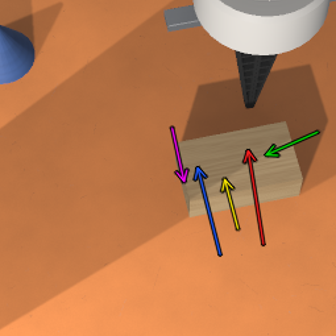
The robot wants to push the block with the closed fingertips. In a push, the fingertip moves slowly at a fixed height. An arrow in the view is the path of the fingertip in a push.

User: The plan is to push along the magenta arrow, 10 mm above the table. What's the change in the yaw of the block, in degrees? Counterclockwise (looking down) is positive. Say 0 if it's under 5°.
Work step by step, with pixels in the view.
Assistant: The push goes from (172, 127) to (184, 181).
In the view, it goes mostly down.
The center of mass is at (237, 169).
The push's line passes left of the center of mass.
Pushing down, left of the center of mass, turns it counterclockwise.
Answer: 26
